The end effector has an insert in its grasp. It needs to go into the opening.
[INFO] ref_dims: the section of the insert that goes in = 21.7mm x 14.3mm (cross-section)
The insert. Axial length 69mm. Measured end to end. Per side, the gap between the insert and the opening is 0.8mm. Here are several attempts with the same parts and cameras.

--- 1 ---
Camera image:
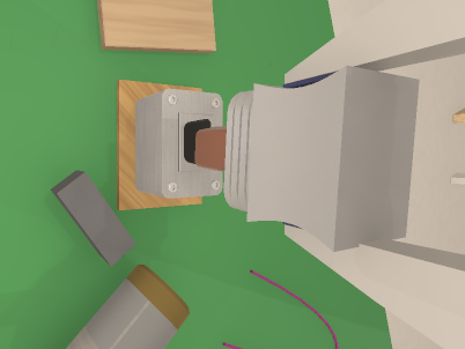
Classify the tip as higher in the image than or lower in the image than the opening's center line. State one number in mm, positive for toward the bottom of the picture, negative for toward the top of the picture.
+3.1
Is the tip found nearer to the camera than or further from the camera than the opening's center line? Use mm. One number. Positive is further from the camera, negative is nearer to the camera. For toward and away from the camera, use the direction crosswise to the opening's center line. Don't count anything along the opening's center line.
+1.1
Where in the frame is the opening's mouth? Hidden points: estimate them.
(197, 142)
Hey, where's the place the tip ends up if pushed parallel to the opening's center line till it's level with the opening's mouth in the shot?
(199, 148)
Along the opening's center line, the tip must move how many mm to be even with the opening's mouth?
5.0 mm

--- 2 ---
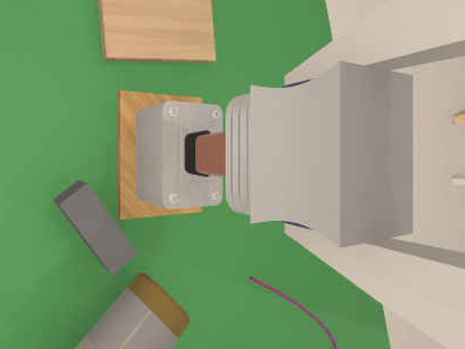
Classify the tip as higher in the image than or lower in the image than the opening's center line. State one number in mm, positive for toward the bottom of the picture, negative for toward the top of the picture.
+0.4
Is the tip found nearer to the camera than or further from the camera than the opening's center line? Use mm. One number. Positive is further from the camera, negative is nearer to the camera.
-0.2
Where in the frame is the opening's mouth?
(198, 153)
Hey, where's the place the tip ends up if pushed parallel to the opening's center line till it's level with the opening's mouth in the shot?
(197, 154)
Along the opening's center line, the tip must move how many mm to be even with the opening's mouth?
6.6 mm

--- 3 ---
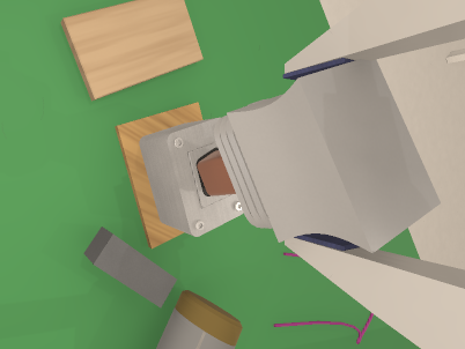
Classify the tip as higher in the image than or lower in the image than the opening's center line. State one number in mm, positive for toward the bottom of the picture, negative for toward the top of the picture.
+0.9
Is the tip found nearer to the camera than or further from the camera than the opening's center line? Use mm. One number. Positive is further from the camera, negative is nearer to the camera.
-2.3
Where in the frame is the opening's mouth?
(212, 173)
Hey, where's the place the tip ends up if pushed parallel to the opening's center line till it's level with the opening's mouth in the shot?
(208, 175)
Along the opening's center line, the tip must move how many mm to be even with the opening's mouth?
3.0 mm

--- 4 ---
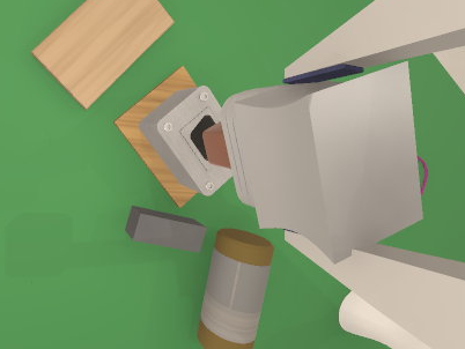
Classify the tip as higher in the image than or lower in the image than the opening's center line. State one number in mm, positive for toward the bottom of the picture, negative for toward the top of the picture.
+1.9
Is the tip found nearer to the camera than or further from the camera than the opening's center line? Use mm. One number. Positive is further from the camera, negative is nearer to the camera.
-5.1
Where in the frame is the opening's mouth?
(208, 139)
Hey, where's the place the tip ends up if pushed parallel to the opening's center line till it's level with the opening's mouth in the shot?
(200, 141)
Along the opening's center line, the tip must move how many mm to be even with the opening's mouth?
15.7 mm

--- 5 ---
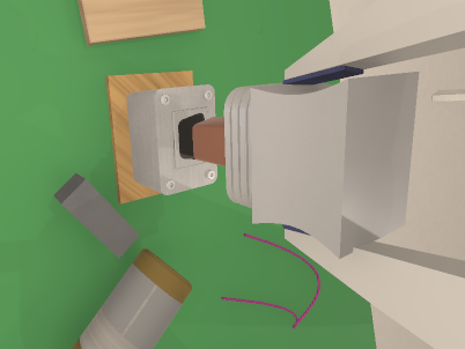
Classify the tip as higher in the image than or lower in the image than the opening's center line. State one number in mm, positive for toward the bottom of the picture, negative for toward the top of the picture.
+0.6
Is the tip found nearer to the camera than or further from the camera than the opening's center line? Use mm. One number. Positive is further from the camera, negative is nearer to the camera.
+0.2
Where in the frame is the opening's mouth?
(192, 137)
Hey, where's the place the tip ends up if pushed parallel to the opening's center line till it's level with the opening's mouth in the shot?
(192, 139)
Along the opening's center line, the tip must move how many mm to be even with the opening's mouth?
8.7 mm

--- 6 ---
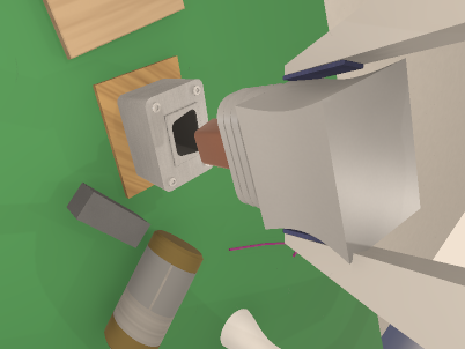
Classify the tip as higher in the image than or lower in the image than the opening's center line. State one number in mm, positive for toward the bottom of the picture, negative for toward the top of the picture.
+1.3
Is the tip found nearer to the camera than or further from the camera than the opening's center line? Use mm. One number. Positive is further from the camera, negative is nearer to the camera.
+1.3
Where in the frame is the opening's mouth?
(186, 134)
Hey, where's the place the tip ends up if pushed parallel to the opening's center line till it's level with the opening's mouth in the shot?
(187, 137)
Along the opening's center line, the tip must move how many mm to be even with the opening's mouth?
15.0 mm

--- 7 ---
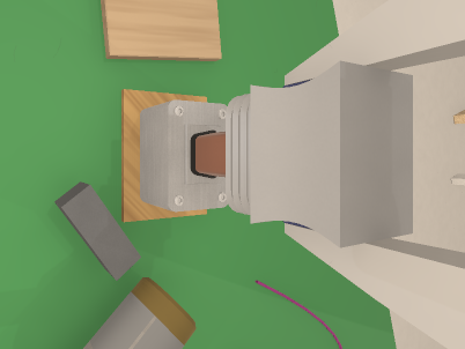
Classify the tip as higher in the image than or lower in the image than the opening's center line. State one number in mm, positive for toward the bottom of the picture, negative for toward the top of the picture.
0.0
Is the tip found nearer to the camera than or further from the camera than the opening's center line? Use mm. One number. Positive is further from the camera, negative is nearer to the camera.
0.0
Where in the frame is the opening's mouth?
(204, 154)
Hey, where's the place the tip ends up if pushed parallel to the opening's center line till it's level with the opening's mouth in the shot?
(204, 154)
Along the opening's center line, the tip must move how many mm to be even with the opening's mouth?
1.5 mm

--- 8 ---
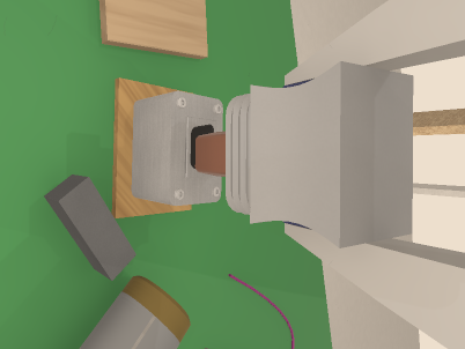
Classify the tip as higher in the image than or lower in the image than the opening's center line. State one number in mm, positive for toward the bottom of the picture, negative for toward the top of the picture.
+2.9
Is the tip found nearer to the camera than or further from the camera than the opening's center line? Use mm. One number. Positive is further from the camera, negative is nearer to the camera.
+1.2
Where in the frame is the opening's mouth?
(202, 148)
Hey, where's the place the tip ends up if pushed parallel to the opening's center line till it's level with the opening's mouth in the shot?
(204, 153)
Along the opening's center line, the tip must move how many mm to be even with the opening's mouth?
1.5 mm
